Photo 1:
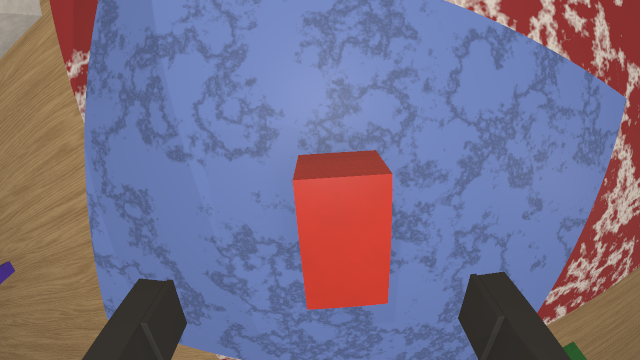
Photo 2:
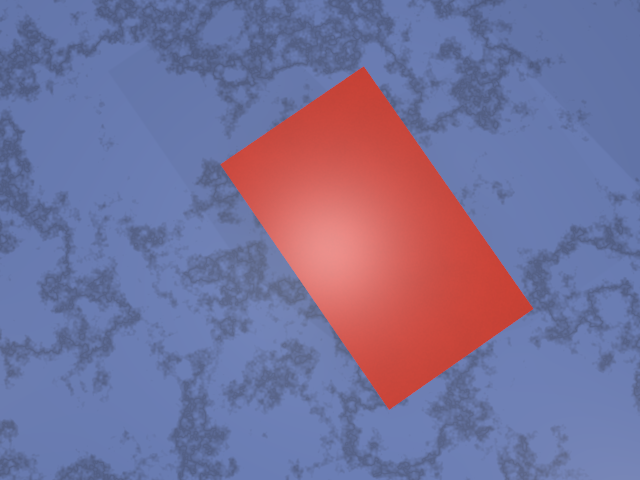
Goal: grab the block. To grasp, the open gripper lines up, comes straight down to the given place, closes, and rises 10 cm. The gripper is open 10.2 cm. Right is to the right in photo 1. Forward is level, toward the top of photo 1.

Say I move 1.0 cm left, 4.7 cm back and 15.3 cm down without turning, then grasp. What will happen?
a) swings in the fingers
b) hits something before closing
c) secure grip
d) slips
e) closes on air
b
